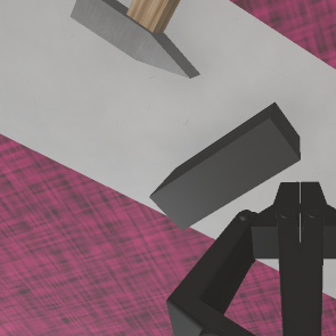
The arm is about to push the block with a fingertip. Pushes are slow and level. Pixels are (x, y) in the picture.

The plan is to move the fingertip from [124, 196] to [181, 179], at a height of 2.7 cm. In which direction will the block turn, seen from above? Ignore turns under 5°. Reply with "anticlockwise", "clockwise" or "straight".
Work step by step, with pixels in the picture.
In the picture, it goes mostly right.
The center of mass is at [229, 164].
The push's line passes through the center of mass.
Pushing right, through the center of mass, slides it with almost no turn.
Answer: straight
